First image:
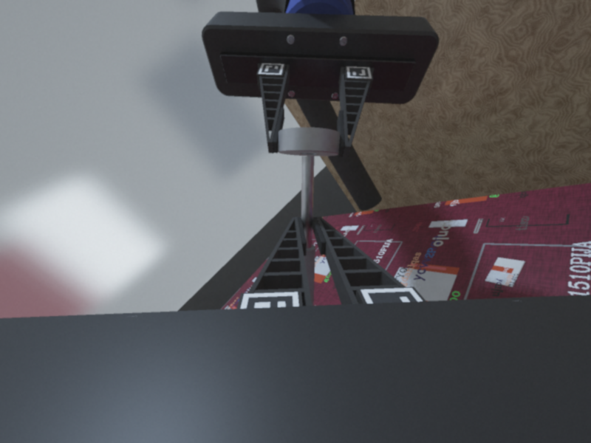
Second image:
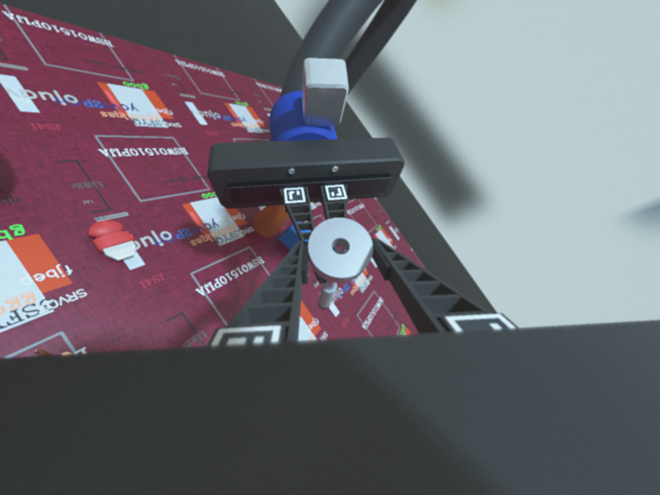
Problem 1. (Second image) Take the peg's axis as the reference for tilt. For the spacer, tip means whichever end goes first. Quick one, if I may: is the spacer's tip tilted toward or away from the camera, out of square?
Away
